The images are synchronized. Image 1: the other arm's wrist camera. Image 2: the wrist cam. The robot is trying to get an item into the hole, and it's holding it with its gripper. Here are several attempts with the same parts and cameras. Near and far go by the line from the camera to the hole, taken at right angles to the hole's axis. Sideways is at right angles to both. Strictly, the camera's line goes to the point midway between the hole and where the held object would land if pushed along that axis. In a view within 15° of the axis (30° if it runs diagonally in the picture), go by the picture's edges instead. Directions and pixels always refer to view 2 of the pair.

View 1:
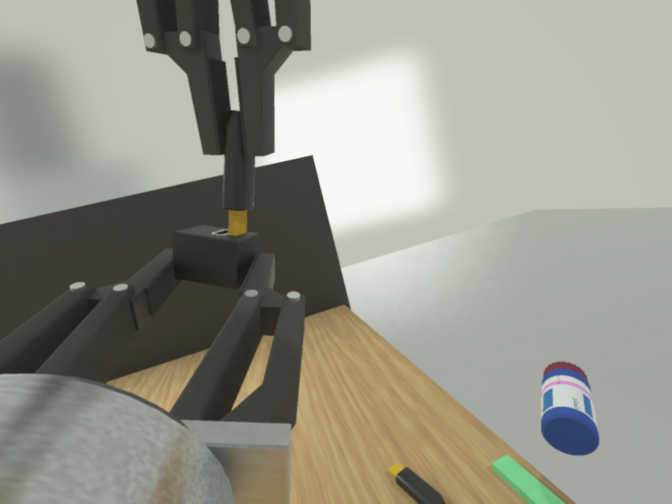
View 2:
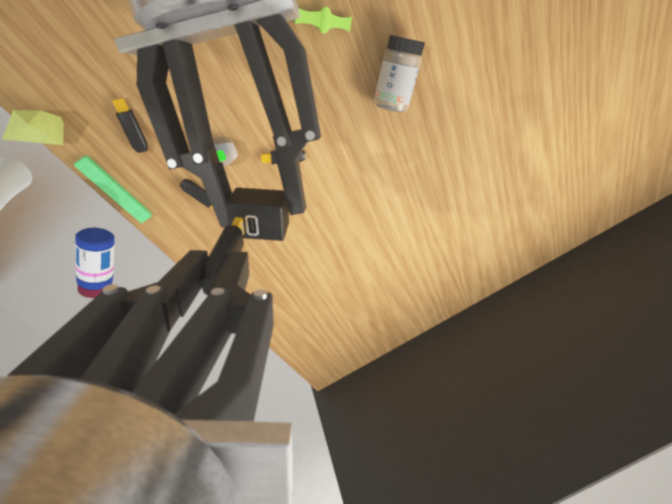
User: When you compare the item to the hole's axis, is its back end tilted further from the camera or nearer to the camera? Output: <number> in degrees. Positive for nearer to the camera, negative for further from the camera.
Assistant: -0.3
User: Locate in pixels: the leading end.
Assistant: [239, 225]

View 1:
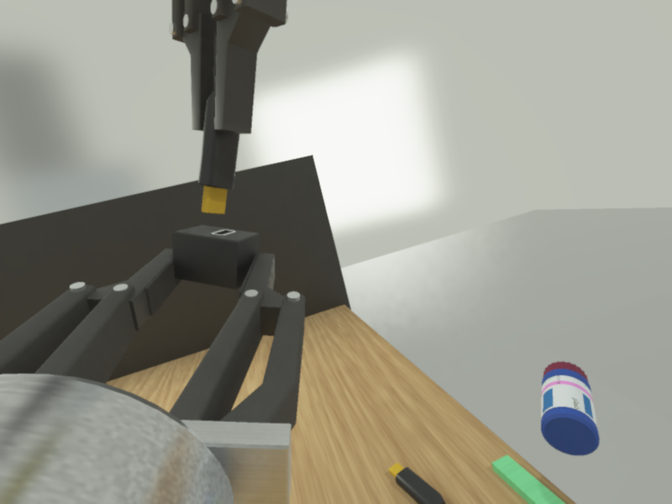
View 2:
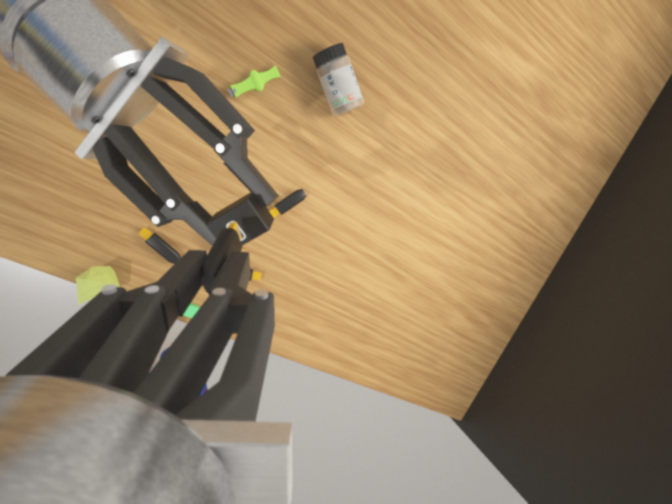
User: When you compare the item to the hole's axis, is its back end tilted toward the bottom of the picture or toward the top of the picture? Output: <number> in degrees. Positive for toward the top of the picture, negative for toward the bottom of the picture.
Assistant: -6.1
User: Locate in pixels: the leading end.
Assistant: [235, 230]

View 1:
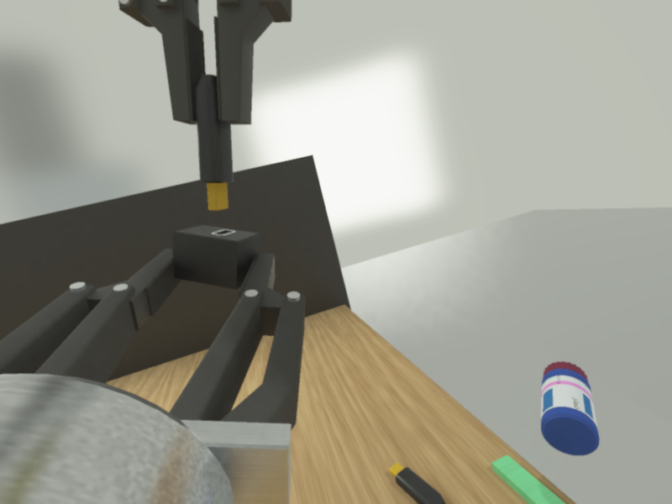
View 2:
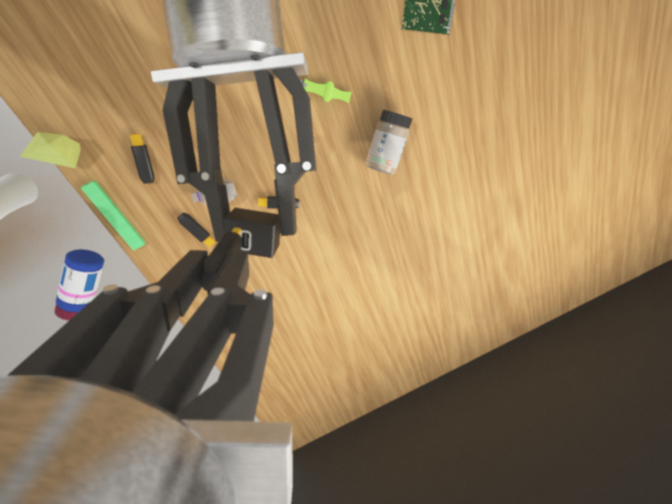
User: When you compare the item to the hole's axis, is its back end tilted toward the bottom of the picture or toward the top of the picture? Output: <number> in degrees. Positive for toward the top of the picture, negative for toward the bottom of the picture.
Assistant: -0.5
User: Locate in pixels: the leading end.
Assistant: [237, 236]
